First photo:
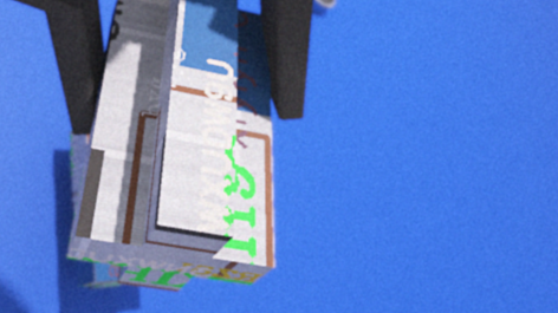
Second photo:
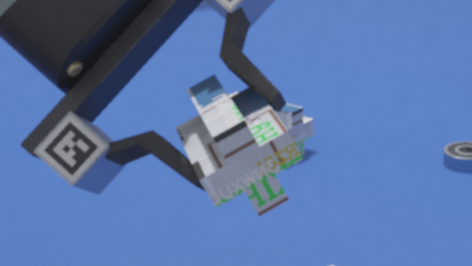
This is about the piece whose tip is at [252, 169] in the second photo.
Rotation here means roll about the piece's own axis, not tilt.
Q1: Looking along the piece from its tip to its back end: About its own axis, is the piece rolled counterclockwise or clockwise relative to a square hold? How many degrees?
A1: 17° clockwise
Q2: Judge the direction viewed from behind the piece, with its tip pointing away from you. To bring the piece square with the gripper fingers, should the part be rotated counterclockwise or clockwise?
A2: Clockwise
